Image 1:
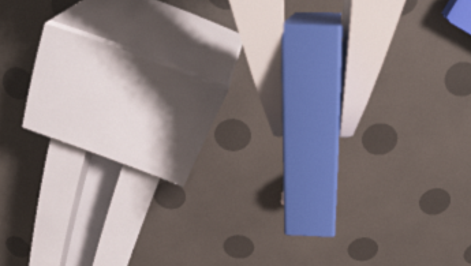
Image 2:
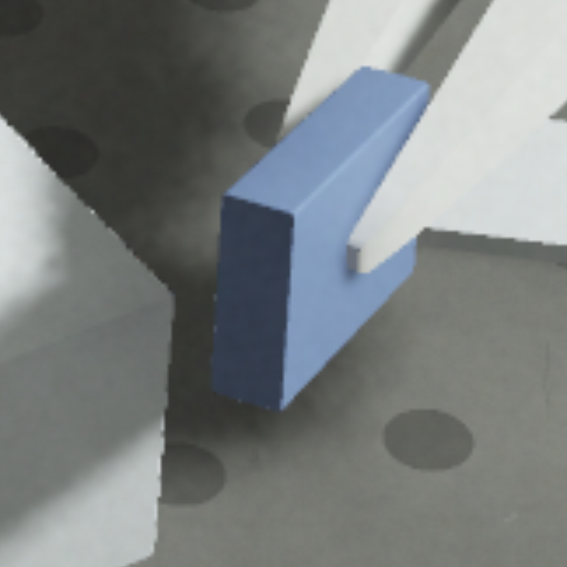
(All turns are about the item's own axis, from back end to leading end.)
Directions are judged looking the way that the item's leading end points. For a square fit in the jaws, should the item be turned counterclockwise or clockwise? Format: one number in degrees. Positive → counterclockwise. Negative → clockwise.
5
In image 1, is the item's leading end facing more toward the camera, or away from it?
away
